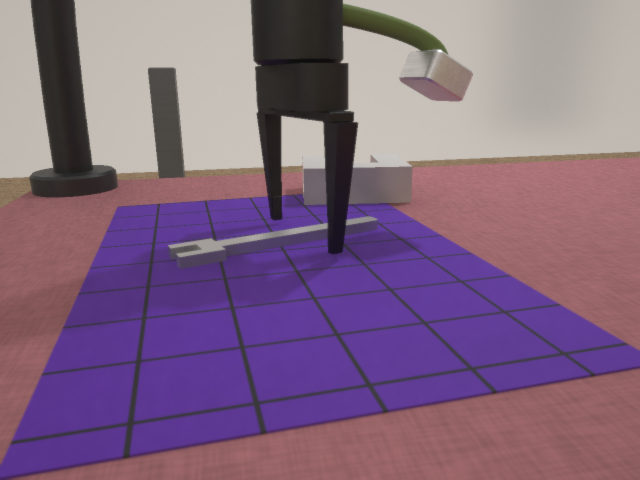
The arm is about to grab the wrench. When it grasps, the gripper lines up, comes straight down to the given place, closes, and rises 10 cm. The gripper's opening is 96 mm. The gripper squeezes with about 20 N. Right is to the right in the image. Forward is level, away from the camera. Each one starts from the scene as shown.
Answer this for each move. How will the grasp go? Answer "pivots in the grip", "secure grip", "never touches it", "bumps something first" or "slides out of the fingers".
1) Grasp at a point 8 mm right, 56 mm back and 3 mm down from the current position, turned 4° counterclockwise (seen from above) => bumps something first
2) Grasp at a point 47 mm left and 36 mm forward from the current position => bumps something first
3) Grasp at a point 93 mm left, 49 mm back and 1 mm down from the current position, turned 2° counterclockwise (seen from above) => never touches it
